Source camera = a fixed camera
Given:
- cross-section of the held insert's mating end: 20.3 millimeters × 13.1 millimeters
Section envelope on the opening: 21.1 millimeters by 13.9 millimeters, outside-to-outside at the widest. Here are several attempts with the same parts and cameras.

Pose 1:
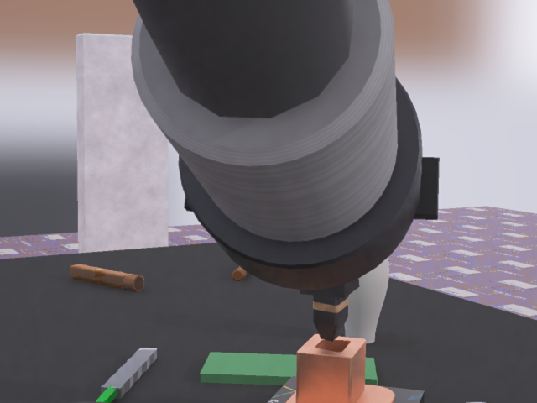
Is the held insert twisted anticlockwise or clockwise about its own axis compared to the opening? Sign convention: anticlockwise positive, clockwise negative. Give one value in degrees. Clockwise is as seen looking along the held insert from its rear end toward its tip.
-3

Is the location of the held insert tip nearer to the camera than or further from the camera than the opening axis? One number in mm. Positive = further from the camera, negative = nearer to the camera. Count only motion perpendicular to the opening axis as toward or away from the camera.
2

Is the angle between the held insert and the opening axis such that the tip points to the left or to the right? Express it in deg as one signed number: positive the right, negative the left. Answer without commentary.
0

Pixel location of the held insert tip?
(329, 337)

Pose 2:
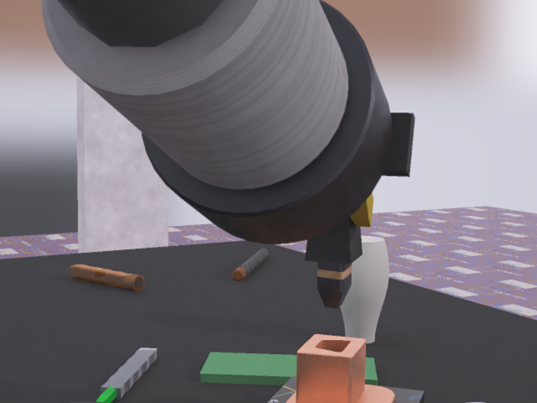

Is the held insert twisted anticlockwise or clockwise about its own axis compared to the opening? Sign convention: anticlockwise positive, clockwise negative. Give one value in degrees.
0

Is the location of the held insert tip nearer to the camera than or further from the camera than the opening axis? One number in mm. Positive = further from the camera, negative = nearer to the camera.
0

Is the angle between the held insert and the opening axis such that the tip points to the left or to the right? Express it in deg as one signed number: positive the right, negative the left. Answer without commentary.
0

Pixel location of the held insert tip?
(333, 306)

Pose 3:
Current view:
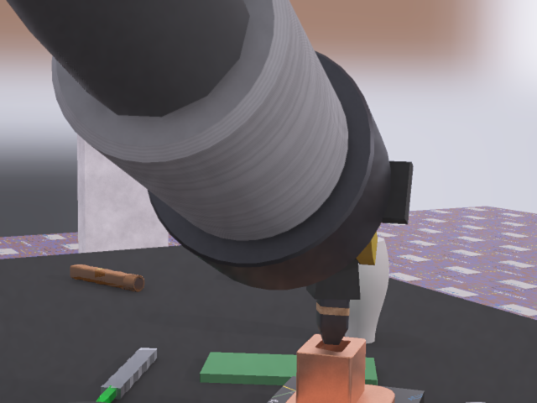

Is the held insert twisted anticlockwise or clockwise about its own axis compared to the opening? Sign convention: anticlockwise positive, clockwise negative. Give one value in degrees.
24

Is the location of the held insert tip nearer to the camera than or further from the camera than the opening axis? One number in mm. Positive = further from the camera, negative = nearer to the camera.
2

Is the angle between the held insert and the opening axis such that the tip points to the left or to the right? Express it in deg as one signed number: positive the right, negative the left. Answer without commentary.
-1

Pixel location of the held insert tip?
(330, 342)

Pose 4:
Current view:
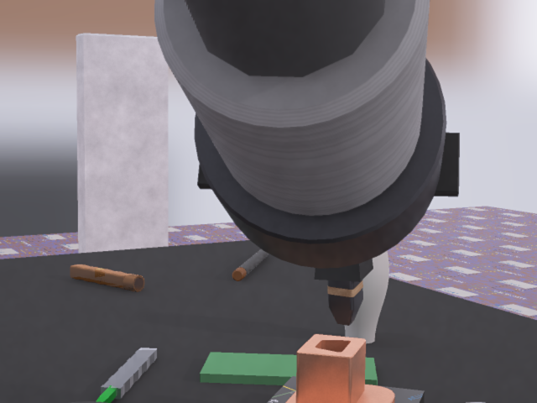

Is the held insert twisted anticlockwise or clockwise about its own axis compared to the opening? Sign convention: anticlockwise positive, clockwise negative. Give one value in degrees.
-2

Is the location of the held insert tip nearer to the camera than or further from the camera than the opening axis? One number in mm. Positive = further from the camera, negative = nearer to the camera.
-3

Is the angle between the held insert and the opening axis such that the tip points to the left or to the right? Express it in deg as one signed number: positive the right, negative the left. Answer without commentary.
2

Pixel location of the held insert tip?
(345, 322)

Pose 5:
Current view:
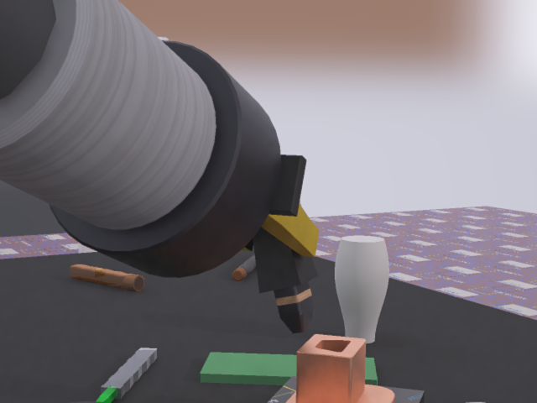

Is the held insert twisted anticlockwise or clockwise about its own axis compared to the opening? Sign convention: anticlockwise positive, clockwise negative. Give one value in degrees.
-3

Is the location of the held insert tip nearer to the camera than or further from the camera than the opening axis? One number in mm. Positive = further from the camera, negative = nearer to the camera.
8

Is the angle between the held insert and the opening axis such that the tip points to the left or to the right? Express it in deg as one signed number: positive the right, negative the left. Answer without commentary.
15

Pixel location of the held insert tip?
(300, 331)

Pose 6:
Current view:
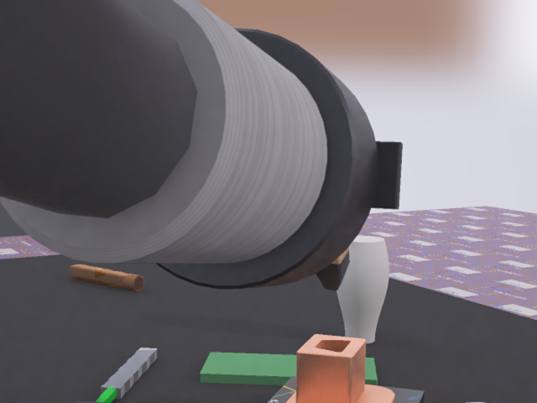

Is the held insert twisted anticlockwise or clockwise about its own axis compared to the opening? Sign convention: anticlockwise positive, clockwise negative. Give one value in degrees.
0

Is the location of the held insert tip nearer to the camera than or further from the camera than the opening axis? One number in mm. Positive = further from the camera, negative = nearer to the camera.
-5

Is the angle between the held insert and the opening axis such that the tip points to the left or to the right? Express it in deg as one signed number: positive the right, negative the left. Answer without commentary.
5

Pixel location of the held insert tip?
(332, 286)

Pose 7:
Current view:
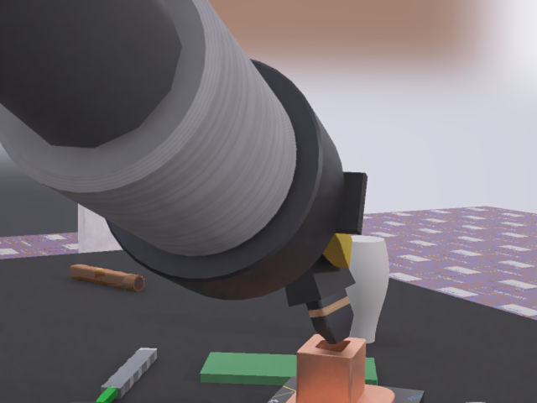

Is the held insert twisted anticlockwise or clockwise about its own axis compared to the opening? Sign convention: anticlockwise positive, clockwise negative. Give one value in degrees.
-25

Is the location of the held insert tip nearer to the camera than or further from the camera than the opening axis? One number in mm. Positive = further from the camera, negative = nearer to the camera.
2

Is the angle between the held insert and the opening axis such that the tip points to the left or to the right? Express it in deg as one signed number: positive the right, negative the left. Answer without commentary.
20

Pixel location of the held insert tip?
(338, 341)

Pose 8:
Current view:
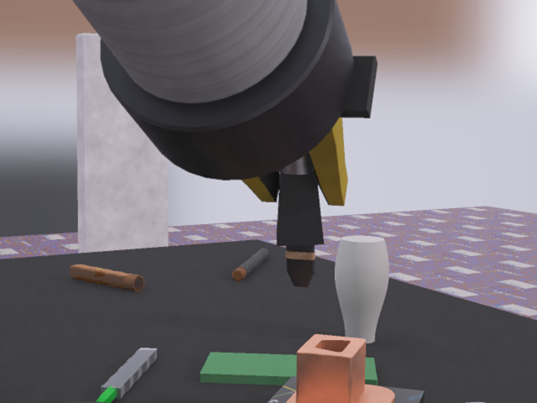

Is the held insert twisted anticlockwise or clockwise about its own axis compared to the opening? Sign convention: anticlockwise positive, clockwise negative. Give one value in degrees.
17

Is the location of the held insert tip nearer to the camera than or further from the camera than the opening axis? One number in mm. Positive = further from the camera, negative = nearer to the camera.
1

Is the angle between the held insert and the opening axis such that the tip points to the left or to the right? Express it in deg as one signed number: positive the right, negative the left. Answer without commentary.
2

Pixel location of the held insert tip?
(300, 283)
